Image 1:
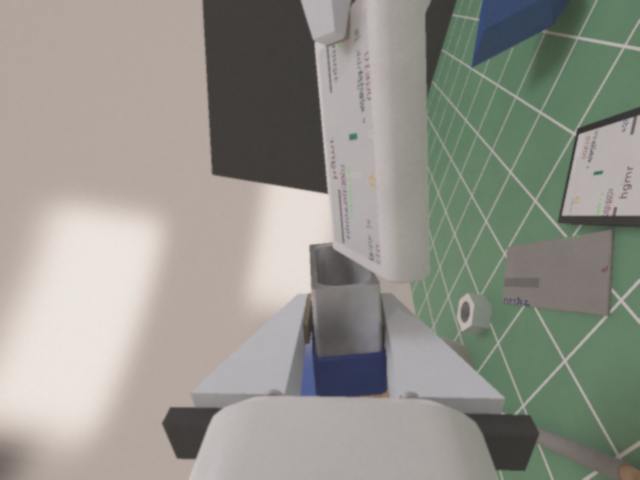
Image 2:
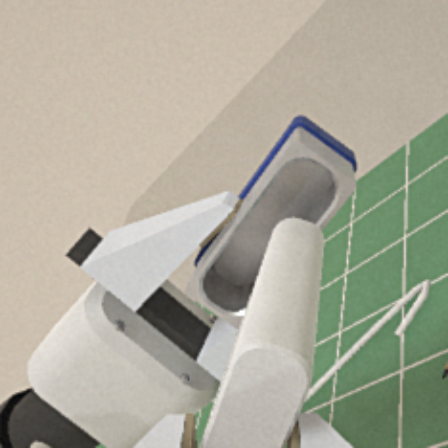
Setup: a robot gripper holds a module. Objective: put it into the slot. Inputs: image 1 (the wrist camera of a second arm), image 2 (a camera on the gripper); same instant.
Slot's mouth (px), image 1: [337, 260]
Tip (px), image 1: [374, 259]
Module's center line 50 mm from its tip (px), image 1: [366, 129]
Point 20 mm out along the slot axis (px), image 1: [334, 215]
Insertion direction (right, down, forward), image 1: [0.07, 0.97, 0.22]
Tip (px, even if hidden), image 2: [276, 296]
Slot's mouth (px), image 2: [265, 241]
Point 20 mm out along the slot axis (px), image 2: [260, 263]
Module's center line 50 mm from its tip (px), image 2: [258, 372]
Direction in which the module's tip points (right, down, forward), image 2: [0.19, -0.40, 0.90]
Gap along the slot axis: 2.9 mm
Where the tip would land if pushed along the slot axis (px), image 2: [277, 293]
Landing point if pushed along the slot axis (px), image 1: [374, 266]
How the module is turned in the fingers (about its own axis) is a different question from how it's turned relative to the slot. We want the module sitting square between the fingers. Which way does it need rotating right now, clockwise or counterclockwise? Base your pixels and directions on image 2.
It needs rotating counterclockwise, by 19°.
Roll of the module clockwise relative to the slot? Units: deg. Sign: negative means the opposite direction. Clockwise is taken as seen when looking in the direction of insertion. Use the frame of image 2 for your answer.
-18
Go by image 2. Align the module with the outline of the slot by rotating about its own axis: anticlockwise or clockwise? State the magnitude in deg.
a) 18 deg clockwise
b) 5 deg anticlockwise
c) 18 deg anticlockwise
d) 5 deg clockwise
a
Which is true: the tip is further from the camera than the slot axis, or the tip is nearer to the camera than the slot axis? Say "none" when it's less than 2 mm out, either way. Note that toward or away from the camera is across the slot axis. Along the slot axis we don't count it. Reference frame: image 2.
Further
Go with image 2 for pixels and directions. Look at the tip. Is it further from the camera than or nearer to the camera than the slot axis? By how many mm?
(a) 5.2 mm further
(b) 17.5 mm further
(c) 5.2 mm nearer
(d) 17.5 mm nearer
b
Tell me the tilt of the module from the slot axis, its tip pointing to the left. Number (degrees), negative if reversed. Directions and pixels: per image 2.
-2
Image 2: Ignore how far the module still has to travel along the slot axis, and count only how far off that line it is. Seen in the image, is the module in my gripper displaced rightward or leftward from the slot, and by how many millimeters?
Rightward, 7.0 mm
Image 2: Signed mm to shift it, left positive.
7.0 mm
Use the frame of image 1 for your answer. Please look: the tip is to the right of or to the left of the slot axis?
Right
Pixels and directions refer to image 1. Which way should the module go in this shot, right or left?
It should go left.
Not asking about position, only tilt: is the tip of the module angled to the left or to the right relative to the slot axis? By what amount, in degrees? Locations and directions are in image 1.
Right, 1 deg
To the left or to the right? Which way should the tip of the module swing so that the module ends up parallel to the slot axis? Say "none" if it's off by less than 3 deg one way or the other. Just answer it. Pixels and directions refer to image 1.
none
